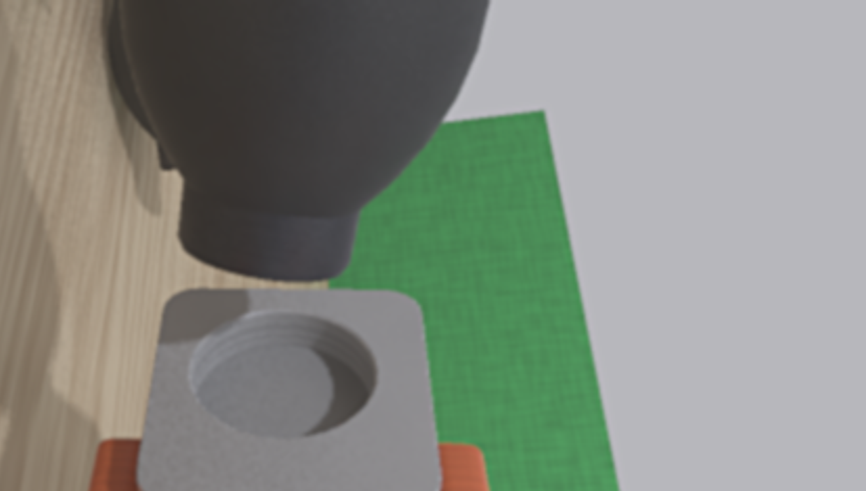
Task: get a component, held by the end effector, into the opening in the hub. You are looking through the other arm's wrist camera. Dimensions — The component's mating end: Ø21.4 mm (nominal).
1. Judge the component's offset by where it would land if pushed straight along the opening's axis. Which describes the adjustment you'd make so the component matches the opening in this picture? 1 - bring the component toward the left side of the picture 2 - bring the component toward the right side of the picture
2

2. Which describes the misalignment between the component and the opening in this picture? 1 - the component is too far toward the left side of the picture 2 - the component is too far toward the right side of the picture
1

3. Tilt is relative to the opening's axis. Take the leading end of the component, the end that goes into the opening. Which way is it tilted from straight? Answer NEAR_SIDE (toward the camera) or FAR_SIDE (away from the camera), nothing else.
NEAR_SIDE

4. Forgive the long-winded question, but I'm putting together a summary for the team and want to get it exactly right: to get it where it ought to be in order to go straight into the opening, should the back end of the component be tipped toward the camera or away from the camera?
Toward

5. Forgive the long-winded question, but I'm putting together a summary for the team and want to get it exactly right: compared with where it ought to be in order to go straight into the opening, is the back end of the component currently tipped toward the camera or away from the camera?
Away

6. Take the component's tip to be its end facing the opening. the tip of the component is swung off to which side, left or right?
left

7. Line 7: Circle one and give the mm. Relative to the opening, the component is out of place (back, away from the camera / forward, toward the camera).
Back, away from the camera, 3.8 mm
